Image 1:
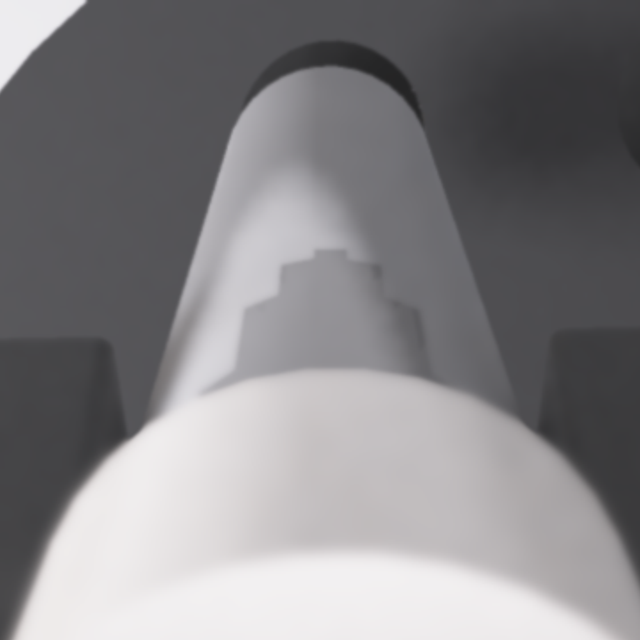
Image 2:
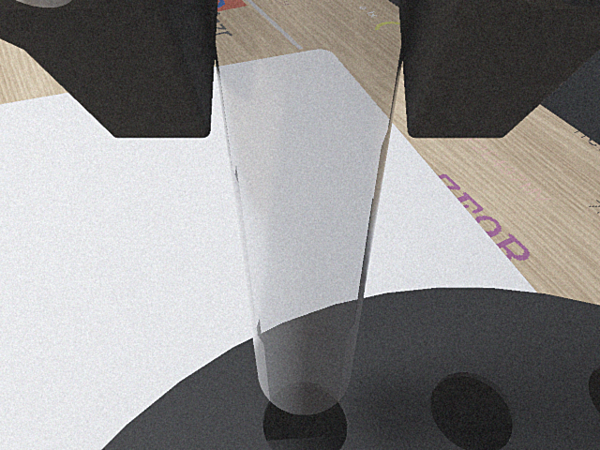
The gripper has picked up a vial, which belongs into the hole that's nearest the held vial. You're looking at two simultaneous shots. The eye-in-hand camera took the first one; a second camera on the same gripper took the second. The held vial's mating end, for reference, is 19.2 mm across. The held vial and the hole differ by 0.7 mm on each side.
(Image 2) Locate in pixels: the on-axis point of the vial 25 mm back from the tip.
[305, 306]
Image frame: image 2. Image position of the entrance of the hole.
[305, 421]
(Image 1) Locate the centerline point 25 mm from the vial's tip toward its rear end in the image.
[328, 237]
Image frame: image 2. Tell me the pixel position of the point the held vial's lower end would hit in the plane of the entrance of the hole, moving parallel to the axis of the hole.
[300, 419]
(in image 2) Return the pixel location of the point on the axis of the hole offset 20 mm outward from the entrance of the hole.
[309, 383]
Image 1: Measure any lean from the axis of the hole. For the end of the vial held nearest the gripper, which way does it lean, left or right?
left
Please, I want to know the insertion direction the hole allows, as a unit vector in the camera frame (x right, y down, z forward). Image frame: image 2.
[-0.03, 0.68, 0.73]
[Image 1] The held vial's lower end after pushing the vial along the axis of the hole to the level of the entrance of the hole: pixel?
[320, 133]
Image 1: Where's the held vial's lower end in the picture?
[327, 171]
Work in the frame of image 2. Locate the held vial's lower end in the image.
[304, 371]
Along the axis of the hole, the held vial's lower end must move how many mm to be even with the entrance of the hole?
24.2 mm
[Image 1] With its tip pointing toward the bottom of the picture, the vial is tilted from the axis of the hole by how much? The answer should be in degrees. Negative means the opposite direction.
-2
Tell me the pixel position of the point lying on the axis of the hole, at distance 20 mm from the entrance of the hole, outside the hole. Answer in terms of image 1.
[339, 170]
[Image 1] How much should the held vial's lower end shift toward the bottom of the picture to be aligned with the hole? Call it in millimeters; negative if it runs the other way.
+0.6
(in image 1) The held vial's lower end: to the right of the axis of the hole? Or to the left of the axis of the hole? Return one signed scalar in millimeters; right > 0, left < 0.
-1.2
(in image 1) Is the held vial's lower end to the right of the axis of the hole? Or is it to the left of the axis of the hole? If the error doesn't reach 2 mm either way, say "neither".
neither
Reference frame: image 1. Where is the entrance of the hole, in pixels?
[331, 139]
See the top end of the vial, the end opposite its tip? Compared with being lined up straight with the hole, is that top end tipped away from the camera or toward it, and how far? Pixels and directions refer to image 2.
Toward the camera, 2 degrees.
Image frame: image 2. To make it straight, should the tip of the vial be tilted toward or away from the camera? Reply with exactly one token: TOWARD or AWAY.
TOWARD
